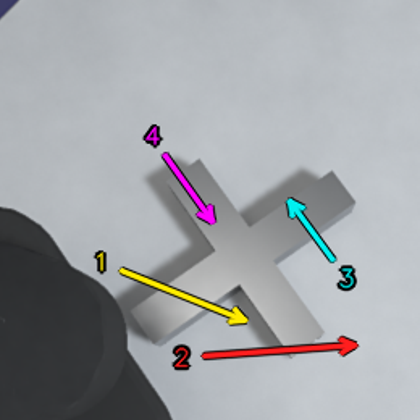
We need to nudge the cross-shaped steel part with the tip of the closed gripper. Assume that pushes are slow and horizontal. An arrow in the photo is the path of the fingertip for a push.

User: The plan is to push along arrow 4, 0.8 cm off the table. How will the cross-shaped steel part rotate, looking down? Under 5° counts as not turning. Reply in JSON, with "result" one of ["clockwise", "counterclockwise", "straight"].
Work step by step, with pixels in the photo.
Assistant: The push goes from [165, 155] to [212, 221].
In the photo, it goes mostly down.
The center of mass is at [245, 259].
The push's line passes through the center of mass.
Pushing down, through the center of mass, slides it with almost no turn.
Answer: {"result": "straight"}
